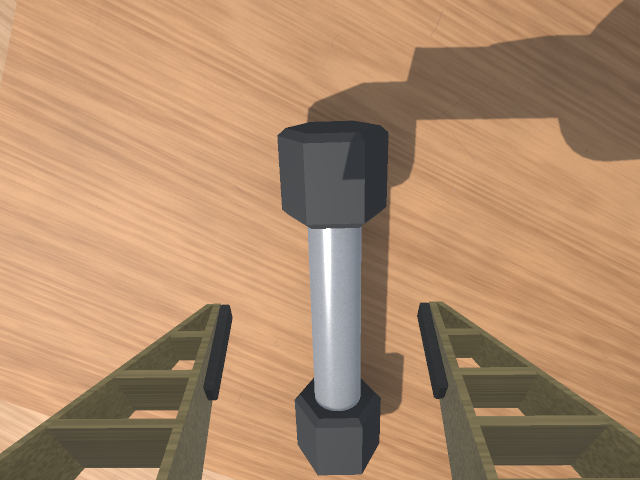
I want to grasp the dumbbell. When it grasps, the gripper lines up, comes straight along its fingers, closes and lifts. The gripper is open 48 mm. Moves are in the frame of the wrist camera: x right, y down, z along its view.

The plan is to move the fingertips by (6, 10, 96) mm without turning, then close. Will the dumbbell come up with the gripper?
Yes
